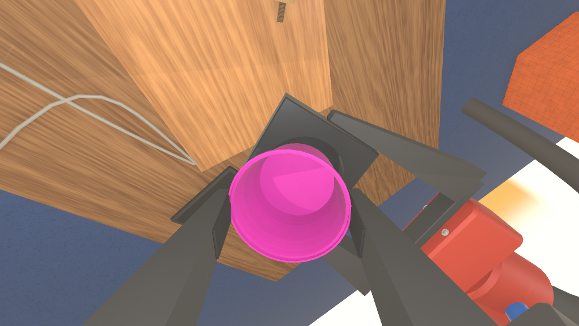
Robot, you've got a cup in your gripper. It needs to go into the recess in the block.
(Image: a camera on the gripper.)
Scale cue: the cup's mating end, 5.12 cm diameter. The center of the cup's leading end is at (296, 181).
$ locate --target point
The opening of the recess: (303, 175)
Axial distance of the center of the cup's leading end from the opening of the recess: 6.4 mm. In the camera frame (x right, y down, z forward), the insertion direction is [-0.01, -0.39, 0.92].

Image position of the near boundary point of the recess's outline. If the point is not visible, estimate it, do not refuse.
(299, 136)
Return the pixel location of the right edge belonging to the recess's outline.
(343, 171)
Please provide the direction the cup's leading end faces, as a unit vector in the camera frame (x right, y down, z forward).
[0.13, -0.29, 0.95]
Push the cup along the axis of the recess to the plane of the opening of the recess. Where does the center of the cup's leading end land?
(296, 176)
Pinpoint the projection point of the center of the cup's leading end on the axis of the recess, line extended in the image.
(303, 179)
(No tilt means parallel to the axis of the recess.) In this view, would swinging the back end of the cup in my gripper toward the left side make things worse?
Yes
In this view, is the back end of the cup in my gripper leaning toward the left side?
Yes
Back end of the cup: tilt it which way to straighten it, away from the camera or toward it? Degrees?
Away from the camera, 7°
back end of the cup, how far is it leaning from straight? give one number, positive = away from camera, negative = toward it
-7°
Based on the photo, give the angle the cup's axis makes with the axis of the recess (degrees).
10 deg
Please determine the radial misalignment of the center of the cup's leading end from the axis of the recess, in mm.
4.9 mm
